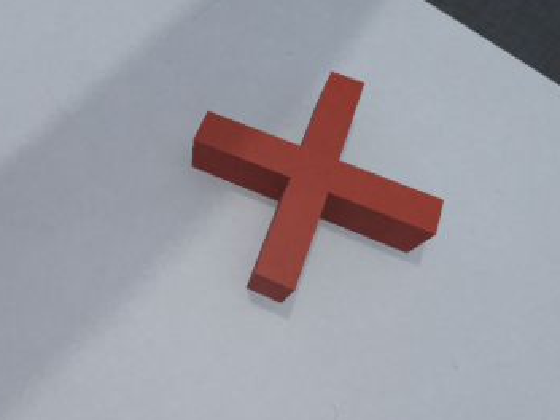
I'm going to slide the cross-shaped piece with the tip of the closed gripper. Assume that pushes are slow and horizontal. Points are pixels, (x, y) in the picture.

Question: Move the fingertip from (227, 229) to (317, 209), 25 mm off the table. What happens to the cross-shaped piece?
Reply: It slides, and turns counterclockwise by about 25° (seen from above).
